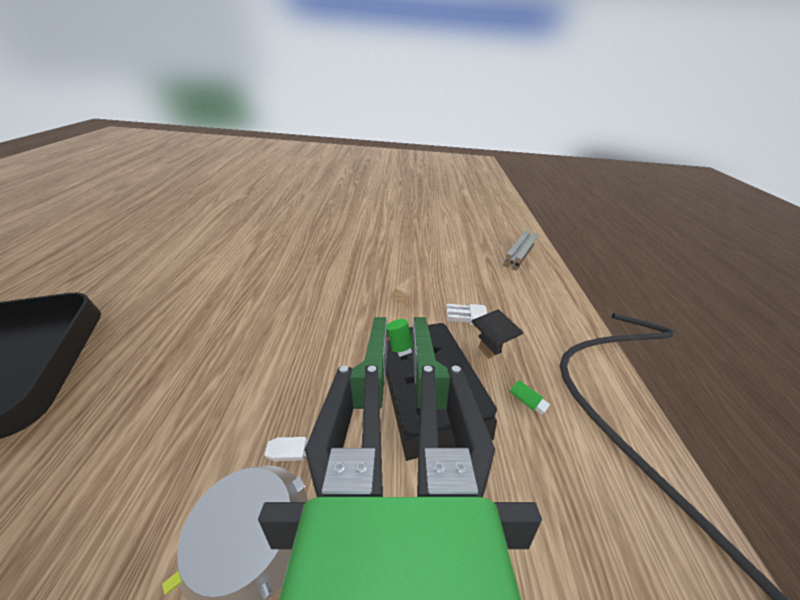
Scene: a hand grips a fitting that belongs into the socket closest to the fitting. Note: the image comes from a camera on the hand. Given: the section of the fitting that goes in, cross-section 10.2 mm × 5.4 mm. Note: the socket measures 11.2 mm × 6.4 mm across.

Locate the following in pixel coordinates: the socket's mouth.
(412, 379)
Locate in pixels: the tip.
(404, 352)
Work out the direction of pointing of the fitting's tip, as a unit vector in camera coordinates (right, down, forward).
[0.20, 0.76, 0.61]
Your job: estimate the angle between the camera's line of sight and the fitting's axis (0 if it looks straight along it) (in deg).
42
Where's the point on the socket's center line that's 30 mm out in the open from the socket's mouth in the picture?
(413, 352)
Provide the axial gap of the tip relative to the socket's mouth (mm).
30
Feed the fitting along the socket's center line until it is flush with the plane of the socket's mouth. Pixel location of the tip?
(403, 378)
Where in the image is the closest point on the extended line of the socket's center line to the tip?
(413, 352)
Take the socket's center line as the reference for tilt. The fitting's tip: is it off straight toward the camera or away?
Away, by 7°.
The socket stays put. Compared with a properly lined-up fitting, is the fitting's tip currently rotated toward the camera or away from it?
The tip is rotated 7° away from the camera.
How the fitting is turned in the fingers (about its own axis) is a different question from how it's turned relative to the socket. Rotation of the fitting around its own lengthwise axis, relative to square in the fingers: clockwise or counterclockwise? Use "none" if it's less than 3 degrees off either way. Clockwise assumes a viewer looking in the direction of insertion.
counterclockwise
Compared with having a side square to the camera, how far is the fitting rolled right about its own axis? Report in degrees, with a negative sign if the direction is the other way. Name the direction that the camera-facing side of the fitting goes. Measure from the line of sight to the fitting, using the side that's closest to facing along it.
4
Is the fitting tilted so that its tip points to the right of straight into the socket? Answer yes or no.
yes
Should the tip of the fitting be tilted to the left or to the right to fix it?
The tip should be tilted to the left.
